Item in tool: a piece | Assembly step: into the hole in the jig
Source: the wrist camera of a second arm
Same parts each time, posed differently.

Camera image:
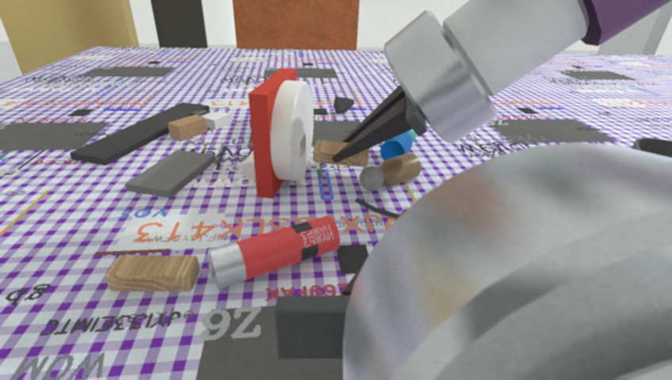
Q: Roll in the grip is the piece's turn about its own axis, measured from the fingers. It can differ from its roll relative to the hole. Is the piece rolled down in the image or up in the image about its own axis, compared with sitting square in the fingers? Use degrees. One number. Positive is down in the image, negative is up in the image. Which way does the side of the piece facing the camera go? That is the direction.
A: 8

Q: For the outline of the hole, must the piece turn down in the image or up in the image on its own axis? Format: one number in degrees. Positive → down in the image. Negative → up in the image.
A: -8

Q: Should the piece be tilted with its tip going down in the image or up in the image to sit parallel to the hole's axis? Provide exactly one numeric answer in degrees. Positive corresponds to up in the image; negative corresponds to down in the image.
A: 0

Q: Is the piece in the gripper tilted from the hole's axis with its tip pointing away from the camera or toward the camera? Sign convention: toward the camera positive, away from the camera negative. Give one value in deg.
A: 0

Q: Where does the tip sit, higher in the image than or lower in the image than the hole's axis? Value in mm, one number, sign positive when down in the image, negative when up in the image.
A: 3

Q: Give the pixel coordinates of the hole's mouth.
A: [303, 145]

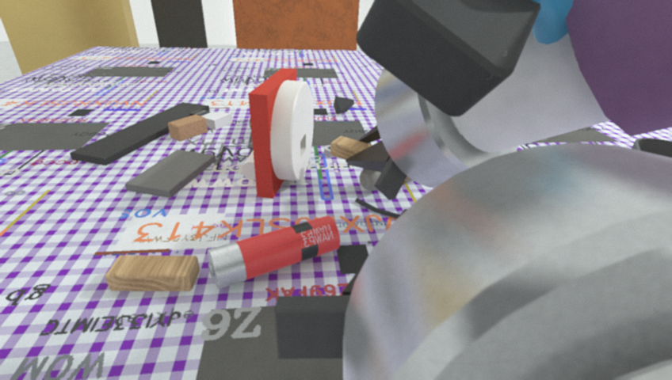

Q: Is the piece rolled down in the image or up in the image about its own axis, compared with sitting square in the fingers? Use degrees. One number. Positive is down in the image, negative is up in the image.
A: -26

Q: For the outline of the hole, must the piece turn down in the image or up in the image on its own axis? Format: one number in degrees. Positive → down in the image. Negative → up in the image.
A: -1

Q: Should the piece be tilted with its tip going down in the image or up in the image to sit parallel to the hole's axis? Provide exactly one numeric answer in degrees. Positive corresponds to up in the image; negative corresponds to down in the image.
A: -10

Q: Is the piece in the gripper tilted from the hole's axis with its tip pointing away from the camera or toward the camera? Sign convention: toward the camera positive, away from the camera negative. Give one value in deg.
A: -18

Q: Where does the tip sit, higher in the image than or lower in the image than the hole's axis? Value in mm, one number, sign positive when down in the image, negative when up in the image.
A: -2

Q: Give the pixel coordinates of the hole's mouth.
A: [303, 145]

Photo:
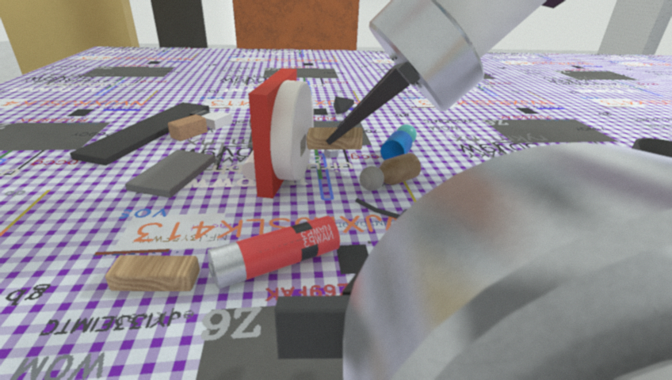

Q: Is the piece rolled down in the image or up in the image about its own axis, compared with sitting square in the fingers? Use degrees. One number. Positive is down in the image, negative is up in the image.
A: 19

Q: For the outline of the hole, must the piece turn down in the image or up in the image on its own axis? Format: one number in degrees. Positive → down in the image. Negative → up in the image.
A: -7

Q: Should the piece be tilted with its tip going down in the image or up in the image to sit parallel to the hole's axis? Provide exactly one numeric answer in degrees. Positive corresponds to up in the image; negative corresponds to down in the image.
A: 5

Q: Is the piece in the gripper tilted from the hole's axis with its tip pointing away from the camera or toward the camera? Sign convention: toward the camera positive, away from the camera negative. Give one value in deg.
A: 2

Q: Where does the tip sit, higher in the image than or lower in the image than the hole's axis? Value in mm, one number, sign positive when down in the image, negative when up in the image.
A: -6

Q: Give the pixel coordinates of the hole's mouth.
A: [303, 145]

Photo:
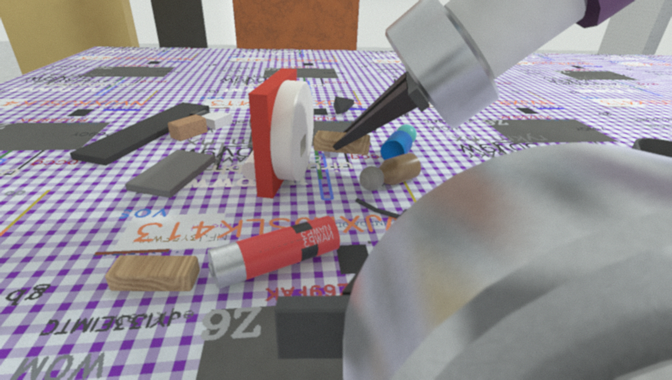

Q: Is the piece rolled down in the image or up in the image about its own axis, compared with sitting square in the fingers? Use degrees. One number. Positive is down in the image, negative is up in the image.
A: 2

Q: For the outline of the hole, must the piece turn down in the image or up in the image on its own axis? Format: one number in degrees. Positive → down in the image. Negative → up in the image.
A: 3

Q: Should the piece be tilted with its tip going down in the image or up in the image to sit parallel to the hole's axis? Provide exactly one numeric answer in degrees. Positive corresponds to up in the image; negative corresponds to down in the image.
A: 0

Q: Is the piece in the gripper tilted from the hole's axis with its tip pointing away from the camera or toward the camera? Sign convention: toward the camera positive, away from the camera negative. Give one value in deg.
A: 0

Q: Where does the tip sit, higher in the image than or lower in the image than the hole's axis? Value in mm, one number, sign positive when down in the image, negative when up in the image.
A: -5

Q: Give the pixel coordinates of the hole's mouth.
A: [303, 145]

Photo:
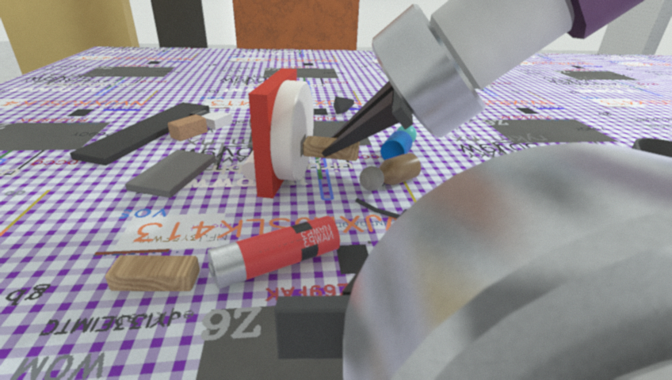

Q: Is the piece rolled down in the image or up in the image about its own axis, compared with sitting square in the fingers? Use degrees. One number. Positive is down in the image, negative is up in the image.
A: 0

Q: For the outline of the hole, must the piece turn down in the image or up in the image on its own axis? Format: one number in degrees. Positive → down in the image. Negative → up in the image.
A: 0

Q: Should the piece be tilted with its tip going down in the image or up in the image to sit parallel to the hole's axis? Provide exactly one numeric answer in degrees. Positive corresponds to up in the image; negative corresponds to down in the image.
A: 0

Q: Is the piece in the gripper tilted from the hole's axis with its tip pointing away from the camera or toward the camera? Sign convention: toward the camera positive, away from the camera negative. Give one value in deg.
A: 0

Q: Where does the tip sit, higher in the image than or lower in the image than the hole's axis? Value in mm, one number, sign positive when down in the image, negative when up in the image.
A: 0

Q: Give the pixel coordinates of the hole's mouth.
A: [303, 145]

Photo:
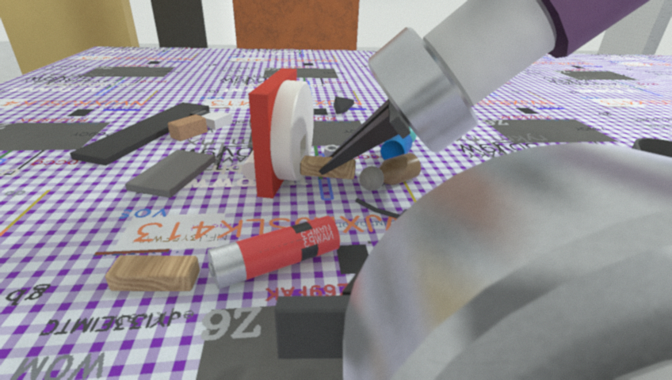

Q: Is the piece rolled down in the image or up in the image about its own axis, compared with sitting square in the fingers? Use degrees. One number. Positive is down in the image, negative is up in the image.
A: 2

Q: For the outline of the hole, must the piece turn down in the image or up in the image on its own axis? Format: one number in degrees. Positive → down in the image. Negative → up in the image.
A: 6

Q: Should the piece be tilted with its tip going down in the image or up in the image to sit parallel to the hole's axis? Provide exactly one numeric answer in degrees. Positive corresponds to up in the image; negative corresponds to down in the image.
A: 1

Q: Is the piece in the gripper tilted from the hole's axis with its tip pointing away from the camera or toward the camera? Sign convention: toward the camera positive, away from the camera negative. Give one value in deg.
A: 1

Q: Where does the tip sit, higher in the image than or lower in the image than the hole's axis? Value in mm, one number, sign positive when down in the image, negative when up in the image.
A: 15

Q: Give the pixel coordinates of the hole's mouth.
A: [303, 145]

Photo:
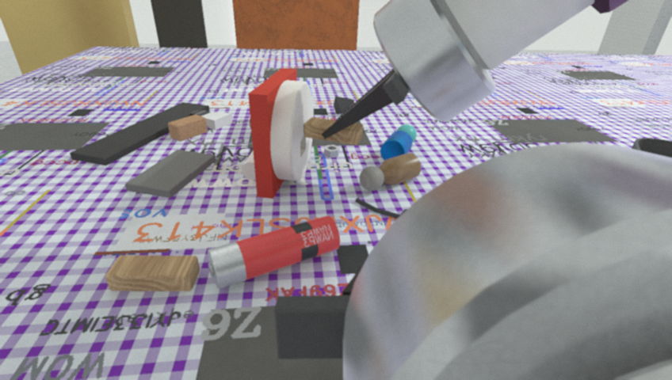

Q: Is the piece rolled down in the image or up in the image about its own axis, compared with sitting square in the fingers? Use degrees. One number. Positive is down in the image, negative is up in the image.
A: 0

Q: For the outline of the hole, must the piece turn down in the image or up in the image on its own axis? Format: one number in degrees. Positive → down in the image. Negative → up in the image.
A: 1

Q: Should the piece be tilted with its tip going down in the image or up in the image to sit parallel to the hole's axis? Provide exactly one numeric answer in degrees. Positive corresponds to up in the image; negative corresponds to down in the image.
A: -3

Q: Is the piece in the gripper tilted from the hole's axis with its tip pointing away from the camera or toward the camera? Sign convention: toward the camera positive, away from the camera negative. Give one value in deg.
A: -8

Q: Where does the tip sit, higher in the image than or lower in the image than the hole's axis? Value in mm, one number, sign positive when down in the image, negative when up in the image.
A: -14

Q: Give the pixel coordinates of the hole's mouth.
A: [303, 145]
